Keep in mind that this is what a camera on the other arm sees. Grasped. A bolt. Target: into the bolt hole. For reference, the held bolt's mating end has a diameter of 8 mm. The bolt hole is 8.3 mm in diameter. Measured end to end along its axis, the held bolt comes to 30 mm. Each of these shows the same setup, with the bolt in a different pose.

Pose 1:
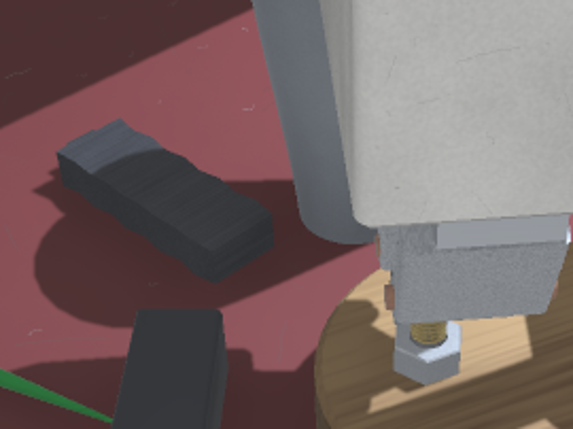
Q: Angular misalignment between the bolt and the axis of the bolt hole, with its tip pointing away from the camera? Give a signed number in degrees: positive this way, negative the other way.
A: 0.0
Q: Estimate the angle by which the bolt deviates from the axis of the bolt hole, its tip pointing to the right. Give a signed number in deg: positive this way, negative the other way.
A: 0.0
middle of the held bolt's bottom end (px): (428, 333)
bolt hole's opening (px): (428, 335)
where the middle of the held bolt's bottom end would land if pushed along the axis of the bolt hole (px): (428, 335)

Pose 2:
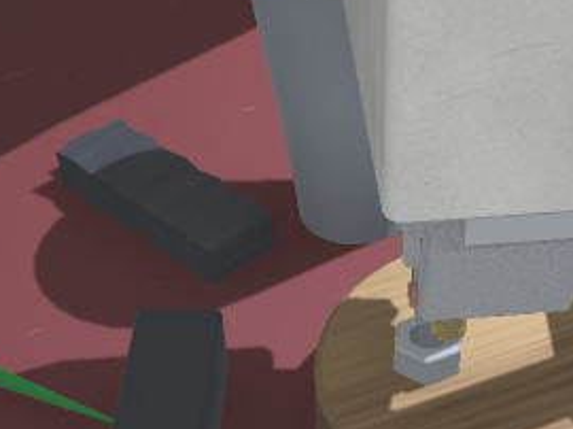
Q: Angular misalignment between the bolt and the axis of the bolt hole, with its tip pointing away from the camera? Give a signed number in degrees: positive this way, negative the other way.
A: 0.2
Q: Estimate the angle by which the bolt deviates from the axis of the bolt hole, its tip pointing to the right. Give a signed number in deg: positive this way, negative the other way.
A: 0.0
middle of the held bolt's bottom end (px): (448, 330)
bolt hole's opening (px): (428, 335)
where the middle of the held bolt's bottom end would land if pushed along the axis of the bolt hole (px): (447, 333)

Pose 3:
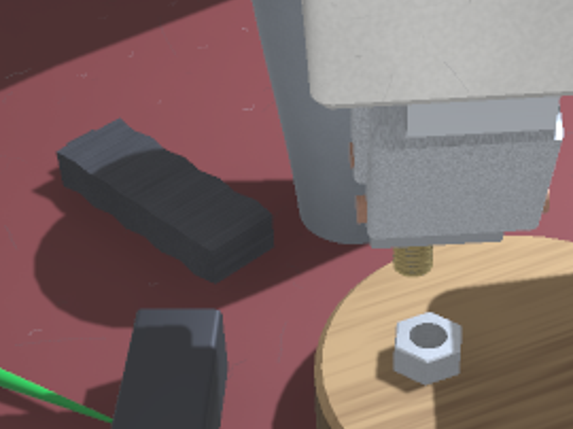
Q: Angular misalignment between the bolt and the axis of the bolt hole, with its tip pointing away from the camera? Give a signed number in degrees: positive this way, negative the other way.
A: 0.0
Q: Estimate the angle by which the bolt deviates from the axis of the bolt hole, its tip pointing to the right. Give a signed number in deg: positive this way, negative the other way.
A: 0.0
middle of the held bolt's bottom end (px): (412, 265)
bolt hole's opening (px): (428, 335)
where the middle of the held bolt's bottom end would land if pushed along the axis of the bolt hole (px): (408, 360)

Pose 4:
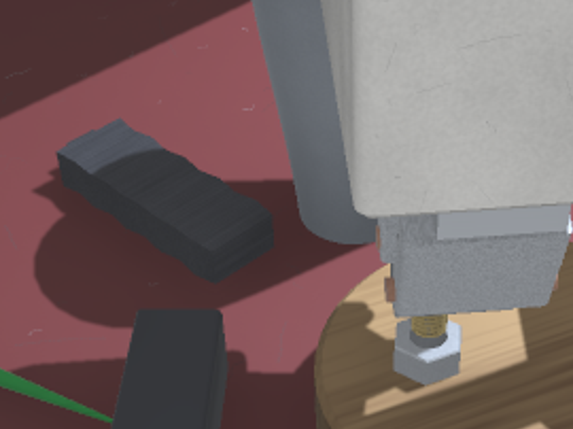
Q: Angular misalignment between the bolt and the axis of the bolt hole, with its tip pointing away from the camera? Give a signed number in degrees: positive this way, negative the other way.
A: 0.0
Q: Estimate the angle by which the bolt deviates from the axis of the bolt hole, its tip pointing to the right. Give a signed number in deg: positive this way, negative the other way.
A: 0.0
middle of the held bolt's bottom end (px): (428, 326)
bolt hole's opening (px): (428, 335)
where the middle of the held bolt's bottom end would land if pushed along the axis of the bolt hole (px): (428, 335)

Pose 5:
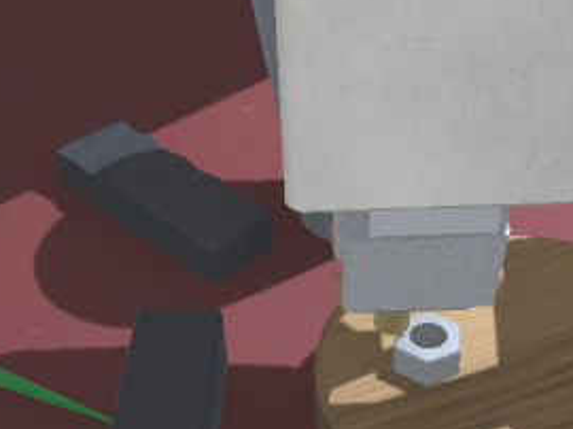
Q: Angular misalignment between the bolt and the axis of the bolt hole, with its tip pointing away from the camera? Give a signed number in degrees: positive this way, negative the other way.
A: 0.0
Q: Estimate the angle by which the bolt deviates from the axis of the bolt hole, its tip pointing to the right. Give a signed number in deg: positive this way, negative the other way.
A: 0.0
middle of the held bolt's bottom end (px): (391, 324)
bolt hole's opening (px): (428, 335)
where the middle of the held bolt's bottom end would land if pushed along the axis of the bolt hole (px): (391, 328)

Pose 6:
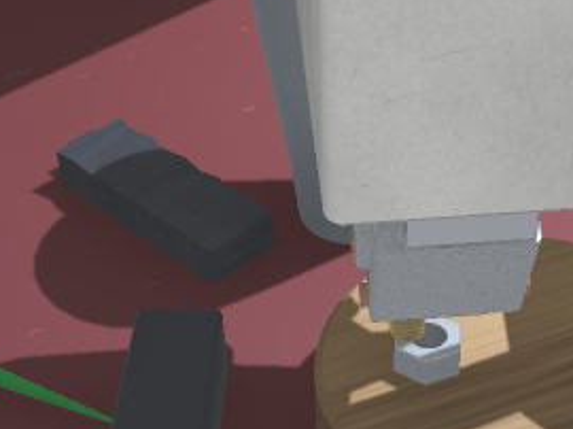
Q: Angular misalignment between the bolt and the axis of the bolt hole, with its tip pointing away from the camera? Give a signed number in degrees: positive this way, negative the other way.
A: 0.0
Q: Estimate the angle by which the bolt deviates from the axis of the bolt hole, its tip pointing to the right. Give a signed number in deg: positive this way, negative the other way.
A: 0.0
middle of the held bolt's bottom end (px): (407, 330)
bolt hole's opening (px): (428, 335)
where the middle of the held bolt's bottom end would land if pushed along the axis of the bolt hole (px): (407, 331)

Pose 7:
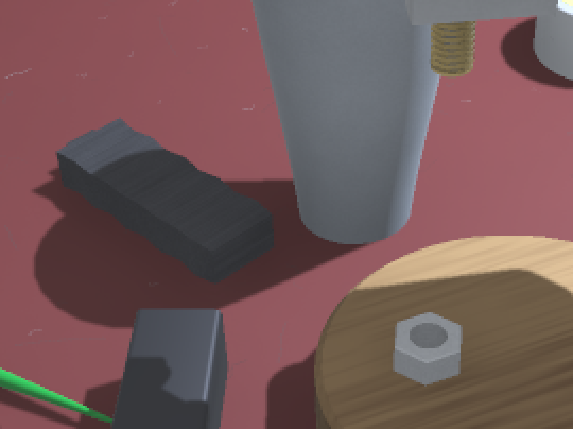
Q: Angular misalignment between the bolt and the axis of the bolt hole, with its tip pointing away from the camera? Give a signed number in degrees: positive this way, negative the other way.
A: -0.4
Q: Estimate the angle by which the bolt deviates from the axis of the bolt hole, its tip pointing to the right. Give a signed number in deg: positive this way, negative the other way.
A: 0.8
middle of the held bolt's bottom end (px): (451, 66)
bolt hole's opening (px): (428, 335)
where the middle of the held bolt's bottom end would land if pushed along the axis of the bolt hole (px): (435, 328)

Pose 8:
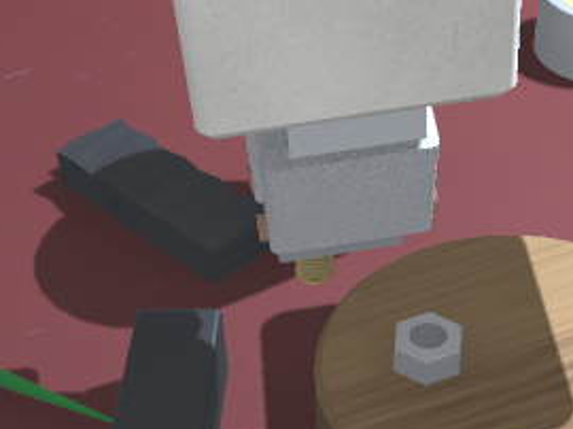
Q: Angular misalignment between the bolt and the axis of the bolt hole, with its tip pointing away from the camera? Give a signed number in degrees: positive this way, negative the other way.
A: 0.1
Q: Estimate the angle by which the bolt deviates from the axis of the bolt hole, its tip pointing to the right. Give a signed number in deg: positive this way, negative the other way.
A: -4.6
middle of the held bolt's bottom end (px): (313, 272)
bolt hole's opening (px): (428, 335)
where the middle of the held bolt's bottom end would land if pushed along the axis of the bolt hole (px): (316, 339)
